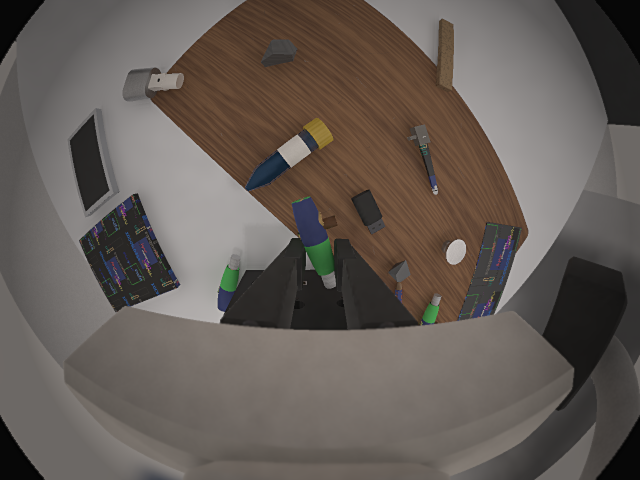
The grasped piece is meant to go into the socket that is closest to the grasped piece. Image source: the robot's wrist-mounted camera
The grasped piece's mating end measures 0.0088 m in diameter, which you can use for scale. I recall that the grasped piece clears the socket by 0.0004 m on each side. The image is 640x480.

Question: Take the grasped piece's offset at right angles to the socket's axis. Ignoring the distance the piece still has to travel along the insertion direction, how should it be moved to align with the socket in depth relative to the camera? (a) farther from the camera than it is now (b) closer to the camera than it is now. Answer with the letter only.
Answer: b
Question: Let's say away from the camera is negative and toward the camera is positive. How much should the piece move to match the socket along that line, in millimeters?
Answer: +4.9 mm
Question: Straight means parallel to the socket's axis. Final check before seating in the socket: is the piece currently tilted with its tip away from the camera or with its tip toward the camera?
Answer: It is tilted with its tip 4° away from the camera.
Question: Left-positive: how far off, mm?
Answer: 8.6 mm
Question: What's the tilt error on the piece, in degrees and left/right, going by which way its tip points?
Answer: 19° right
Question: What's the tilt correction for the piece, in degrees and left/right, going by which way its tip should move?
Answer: 19° left
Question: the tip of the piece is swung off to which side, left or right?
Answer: right
